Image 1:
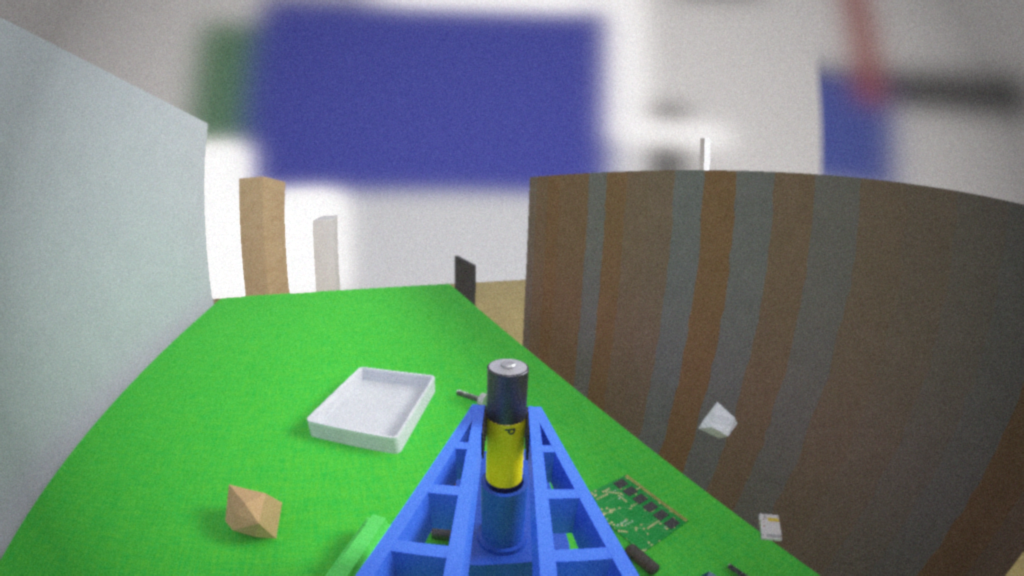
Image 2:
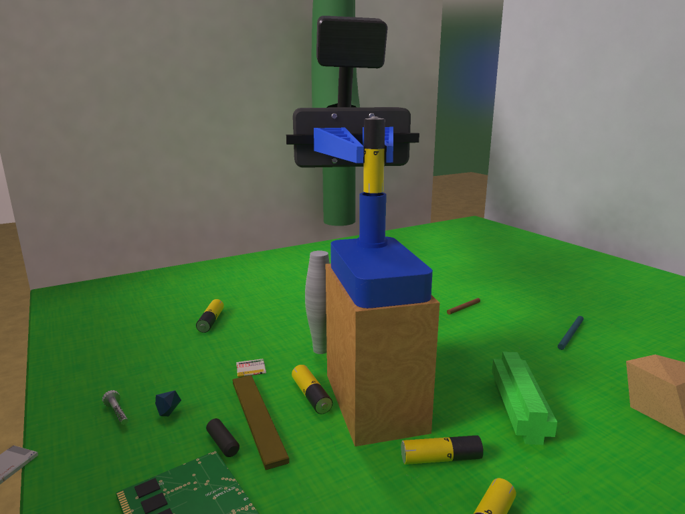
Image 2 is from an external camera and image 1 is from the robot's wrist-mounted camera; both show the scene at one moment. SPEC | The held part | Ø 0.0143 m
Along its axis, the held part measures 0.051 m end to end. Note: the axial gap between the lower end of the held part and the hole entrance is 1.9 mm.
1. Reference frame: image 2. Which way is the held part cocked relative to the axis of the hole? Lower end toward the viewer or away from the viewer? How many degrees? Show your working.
If it were straight, the held part would be seen about 79° from end-on
It's seen about 79° from end-on
Its upper end leans 79 - 79 = 0°
Answer: 0°
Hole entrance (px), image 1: [504, 481]
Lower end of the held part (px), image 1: [504, 477]
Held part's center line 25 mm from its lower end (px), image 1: [505, 427]
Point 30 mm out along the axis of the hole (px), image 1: [506, 420]
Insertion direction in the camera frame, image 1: [-0.04, 0.97, 0.23]
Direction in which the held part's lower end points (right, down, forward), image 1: [-0.04, 0.97, 0.23]
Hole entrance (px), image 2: [372, 194]
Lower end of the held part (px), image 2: [373, 191]
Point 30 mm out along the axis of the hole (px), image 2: [373, 151]
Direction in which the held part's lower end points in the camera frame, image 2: [0.00, 0.95, 0.32]
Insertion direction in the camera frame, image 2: [0.00, 0.95, 0.32]
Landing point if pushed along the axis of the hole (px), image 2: [373, 194]
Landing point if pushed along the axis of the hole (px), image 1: [503, 480]
